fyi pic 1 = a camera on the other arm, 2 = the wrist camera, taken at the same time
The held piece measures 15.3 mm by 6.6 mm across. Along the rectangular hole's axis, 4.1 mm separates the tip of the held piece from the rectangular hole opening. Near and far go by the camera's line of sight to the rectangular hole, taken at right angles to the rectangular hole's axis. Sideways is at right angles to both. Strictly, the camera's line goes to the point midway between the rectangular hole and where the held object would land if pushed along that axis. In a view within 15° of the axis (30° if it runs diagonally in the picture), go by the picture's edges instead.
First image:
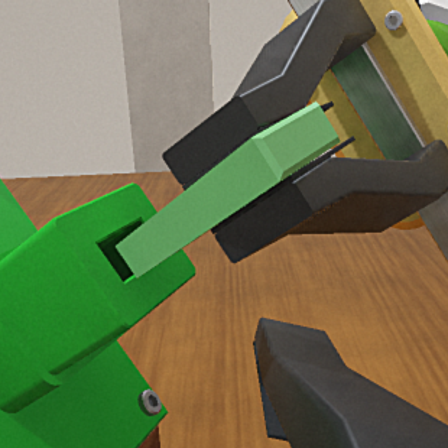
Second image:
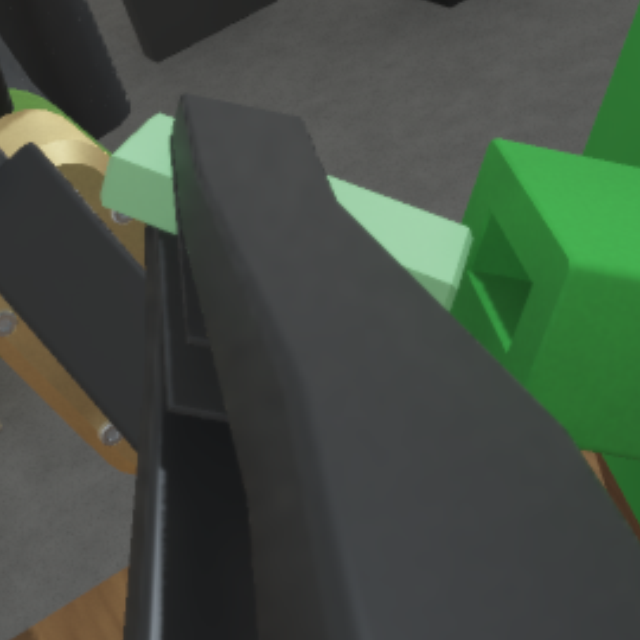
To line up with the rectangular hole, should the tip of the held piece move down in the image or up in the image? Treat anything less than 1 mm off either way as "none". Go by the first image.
Up
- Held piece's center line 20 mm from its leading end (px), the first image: [214, 200]
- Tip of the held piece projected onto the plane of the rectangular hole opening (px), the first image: [138, 256]
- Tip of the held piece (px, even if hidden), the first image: [154, 245]
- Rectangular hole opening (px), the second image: [497, 276]
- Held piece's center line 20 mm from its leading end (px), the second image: [292, 218]
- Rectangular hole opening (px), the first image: [133, 248]
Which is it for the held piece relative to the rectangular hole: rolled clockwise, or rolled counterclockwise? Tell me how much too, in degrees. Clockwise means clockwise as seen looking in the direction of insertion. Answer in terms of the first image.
1° clockwise
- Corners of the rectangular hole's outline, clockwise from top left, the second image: [488, 211], [530, 285], [507, 347], [468, 269]
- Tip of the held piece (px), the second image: [458, 282]
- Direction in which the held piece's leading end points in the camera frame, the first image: [-0.57, 0.25, 0.78]
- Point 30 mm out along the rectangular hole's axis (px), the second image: [241, 226]
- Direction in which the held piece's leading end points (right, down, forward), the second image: [0.92, 0.32, -0.24]
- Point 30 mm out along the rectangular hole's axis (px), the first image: [259, 158]
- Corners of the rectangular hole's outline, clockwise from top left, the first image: [97, 243], [141, 218], [165, 253], [124, 281]
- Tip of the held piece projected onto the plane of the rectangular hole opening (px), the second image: [492, 288]
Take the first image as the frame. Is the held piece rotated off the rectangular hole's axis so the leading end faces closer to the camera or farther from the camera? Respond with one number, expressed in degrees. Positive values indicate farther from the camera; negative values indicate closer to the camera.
+22
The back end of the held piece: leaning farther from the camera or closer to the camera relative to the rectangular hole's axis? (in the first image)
Closer
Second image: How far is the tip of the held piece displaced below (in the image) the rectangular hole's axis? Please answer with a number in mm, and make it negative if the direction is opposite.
+1
